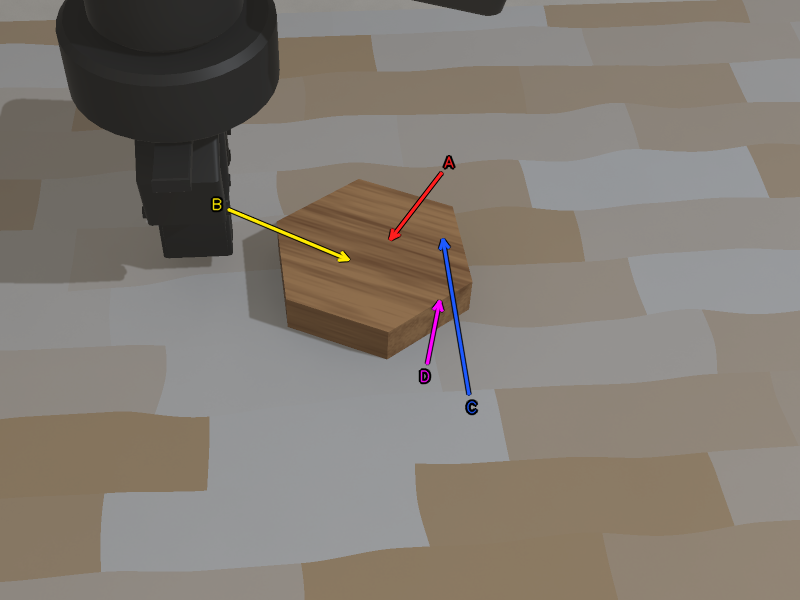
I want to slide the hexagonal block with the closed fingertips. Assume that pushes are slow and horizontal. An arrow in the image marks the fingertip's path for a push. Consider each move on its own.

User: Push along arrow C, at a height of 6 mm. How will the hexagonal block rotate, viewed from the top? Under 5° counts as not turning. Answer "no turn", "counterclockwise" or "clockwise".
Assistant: counterclockwise

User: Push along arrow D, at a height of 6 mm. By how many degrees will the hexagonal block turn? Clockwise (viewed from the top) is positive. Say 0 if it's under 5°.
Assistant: -14
